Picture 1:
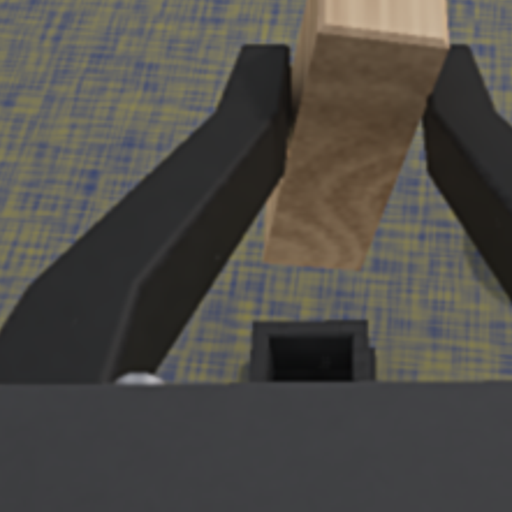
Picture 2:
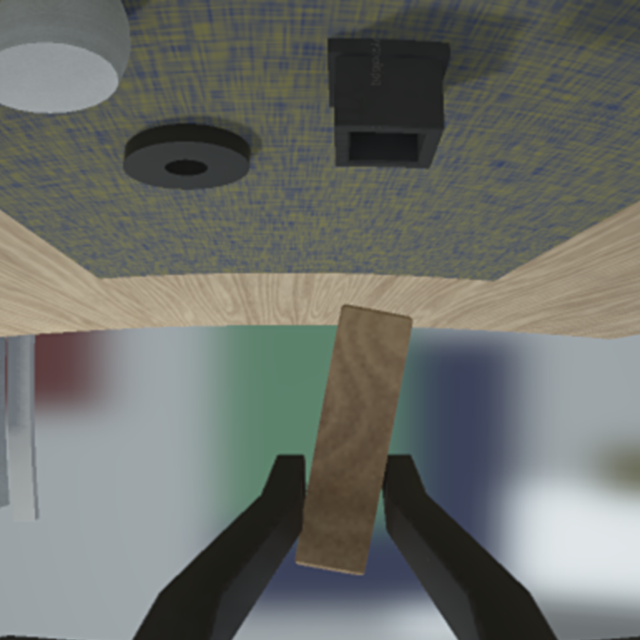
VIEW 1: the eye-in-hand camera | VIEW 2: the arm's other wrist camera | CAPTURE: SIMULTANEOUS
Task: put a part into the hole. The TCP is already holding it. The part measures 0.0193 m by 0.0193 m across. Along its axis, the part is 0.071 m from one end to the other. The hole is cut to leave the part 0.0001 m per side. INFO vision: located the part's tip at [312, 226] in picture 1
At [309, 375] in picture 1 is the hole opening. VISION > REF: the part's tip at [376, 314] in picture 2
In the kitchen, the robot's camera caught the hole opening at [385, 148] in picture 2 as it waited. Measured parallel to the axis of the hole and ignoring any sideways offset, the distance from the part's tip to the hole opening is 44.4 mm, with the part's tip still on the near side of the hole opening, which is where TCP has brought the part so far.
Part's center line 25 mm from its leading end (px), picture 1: [332, 158]
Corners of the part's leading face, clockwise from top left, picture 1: [271, 186], [354, 193], [354, 268], [267, 261]
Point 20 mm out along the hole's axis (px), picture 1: [305, 339]
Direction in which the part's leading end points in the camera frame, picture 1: [-0.20, 0.61, 0.77]
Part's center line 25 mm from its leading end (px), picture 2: [359, 402]
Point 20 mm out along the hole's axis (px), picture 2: [386, 216]
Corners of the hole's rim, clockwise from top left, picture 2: [349, 132], [426, 135], [417, 163], [349, 161]
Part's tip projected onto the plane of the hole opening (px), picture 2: [376, 167]
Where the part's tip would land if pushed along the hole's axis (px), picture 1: [319, 320]
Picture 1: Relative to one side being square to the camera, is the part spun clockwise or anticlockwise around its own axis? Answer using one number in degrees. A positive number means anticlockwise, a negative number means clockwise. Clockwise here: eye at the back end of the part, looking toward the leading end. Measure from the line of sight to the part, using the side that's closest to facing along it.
13.1
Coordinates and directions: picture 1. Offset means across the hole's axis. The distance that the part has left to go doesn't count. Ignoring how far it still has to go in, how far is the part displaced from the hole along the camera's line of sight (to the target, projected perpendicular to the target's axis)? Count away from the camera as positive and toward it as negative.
+13.4 mm
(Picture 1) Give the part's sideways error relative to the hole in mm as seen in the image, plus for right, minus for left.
+3.3 mm
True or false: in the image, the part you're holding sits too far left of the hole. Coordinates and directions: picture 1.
False
